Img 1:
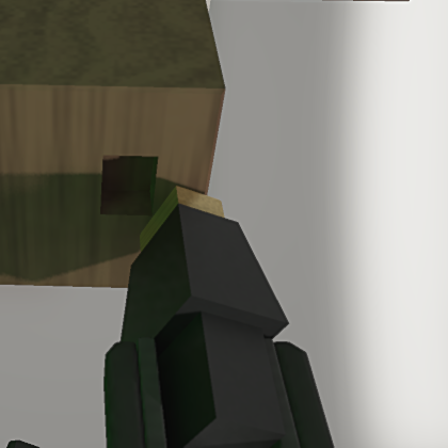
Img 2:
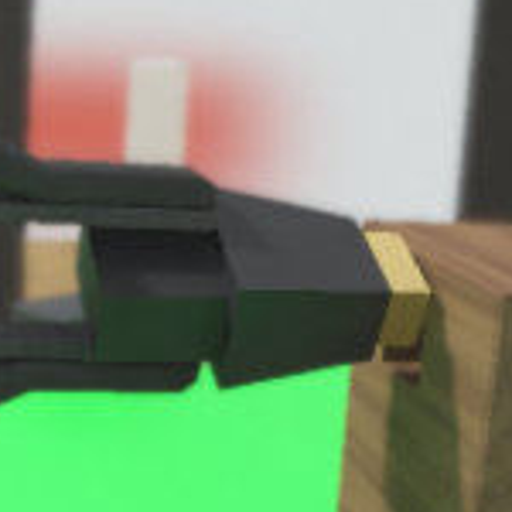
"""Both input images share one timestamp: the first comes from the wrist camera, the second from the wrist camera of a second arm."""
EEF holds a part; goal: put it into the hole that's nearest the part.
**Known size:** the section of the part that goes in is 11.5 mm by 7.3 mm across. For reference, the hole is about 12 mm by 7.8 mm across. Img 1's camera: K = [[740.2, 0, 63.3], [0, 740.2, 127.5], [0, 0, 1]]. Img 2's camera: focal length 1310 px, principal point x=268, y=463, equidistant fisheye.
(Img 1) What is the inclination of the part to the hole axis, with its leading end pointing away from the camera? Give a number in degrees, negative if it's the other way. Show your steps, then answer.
If it were straight, the part would be seen about 47° from end-on
It's seen about 48° from end-on
Its tail end leans 48 - 47 = 1° away from the camera, so its leading end points towards the camera
Answer: -1
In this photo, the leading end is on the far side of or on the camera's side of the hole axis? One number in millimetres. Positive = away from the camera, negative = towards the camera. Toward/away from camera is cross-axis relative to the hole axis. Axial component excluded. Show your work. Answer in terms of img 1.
Img 1: leading end at x=179, y=216, hole at x=128, y=186
Img 2: leading end at x=407, y=288, hole at x=402, y=344
Let g be the gap along the axis, d the offset away from img 1's camera, and s the offset to the right in img 1
s ≈ 7.0 mm
In img 1 it looks 4.7 mm out along the axis: 0.7 g + 0.72 d - 0.03 s = 4.7
In img 2 it looks -0.6 mm out along the axis: 0.93 g - 0.37 d - 0.05 s = -0.6
Solving: g = 1.8 mm, d = 5.1 mm
Answer: 5.1
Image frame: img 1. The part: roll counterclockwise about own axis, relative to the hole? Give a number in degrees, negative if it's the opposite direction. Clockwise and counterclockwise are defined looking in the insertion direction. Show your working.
Across its leading end, its midline runs from x=158, y=209 to x=199, y=222
Matched to the hole, that would run from x=155, y=215 to x=202, y=216
So it's rolled about 23° clockwise
Answer: -23
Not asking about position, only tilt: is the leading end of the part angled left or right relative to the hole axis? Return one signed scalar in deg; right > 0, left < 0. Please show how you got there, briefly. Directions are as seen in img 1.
Leading end at x=179, y=216
30 mm back along its center line: x=204, y=407
If it were straight, that would be at x=201, y=404
The difference has a component of 3.4 px right
At about 8.7 px/mm, that's 3.4 / 8.7 = 0.4 mm
Its tail end leans asin(0.4 / 30) = 1° that way, so its leading end points left
Answer: -1
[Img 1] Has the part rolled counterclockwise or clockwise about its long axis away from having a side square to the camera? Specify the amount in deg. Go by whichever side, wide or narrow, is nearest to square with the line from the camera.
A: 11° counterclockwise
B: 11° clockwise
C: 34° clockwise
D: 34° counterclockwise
C
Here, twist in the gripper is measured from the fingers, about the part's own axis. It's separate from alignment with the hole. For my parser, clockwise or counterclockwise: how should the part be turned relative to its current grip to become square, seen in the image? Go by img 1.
counterclockwise
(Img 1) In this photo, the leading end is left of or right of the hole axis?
Right
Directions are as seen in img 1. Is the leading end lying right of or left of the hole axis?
Right
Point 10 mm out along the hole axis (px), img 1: x=130, y=238
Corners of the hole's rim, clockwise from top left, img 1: x=102, y=155, x=158, y=156, x=151, y=215, x=100, y=214
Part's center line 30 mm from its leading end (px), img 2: x=144, y=283
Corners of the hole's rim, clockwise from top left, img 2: x=387, y=299, x=425, y=325, x=418, y=391, x=381, y=362
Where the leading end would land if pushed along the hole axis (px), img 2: x=422, y=288
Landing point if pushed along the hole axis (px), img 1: x=178, y=207
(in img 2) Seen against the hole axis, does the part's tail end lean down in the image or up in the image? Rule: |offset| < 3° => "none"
none
